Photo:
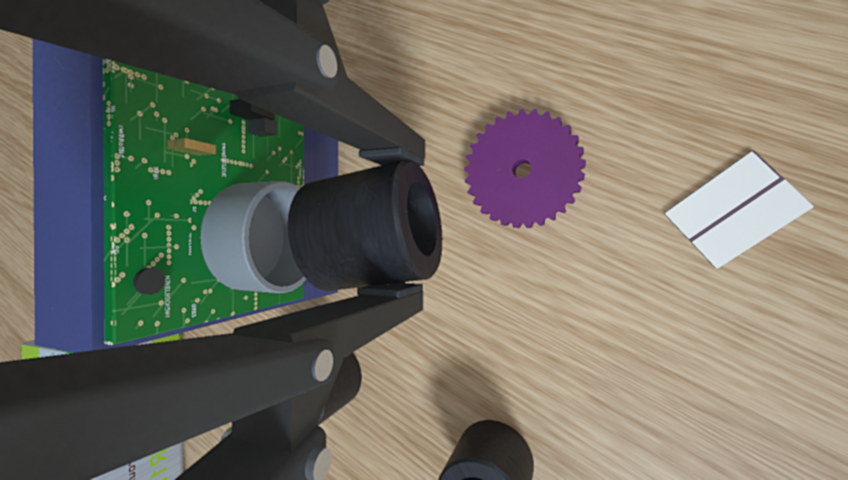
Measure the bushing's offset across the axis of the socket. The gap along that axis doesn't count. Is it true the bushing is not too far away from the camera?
Yes
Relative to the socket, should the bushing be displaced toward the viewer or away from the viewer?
Away from the viewer
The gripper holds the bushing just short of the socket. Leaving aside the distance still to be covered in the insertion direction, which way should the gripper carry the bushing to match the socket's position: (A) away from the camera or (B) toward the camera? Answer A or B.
A
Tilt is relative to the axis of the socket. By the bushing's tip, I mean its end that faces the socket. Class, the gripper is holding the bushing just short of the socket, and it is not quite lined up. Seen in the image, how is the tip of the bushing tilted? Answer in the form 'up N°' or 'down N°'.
down 9°
